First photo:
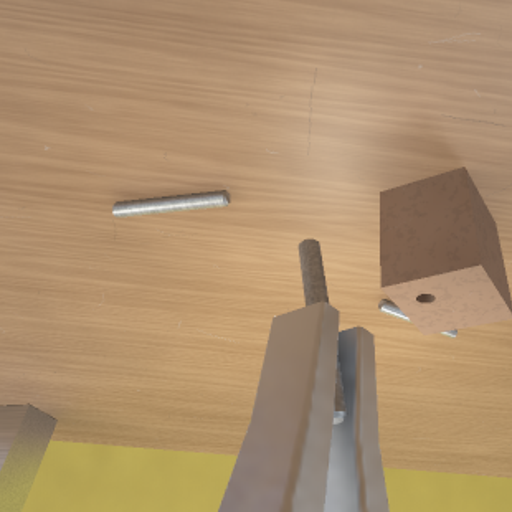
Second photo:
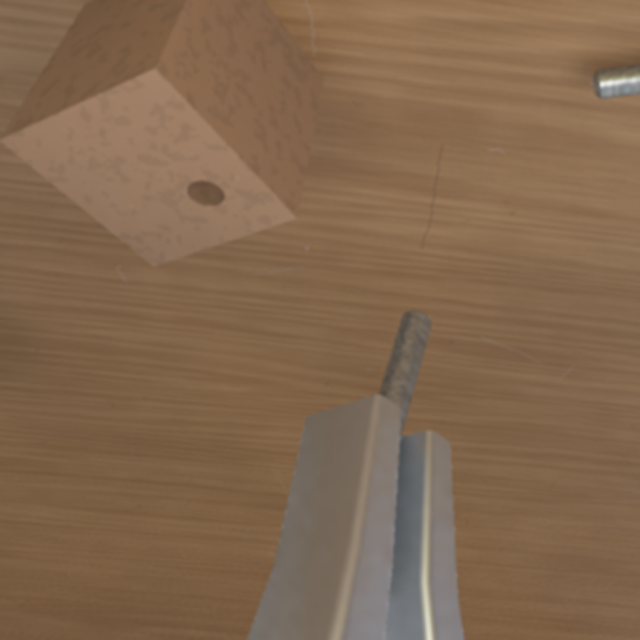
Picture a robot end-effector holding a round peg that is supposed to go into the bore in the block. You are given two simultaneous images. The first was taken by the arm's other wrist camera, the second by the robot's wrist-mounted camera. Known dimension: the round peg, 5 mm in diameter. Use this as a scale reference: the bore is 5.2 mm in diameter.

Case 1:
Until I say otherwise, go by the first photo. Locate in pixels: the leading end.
[308, 242]
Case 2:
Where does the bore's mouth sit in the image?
[425, 298]
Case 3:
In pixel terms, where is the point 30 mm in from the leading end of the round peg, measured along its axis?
[327, 373]
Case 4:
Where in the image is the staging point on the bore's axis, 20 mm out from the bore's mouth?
[431, 375]
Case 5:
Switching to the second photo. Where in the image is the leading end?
[418, 316]
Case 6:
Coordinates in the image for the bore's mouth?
[205, 193]
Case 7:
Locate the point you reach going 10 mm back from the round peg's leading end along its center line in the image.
[402, 370]
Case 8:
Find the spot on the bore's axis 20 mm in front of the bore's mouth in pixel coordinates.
[167, 315]
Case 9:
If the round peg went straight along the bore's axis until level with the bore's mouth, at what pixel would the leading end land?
[418, 308]
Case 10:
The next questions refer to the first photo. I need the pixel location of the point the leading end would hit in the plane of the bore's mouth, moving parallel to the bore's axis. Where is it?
[309, 237]
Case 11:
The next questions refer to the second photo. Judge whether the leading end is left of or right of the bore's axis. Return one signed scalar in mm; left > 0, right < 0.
-34.3
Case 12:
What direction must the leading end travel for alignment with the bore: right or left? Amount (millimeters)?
Left, 34.3 mm
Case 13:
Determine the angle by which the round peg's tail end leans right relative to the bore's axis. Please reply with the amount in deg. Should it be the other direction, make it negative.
-11.8
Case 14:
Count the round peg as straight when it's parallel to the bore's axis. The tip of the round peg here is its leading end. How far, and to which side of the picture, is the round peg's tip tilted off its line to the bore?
11.8° to the right
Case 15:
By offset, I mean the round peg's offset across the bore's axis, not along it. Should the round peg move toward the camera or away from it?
toward
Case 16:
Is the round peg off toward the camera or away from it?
away
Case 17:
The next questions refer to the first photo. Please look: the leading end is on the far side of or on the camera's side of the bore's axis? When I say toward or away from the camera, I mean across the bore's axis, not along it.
Camera's side
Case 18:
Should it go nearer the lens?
No
